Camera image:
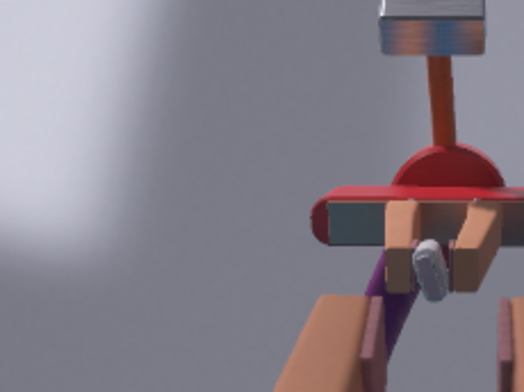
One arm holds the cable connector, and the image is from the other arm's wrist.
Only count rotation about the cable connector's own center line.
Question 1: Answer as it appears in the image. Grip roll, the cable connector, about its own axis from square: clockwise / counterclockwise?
Counterclockwise
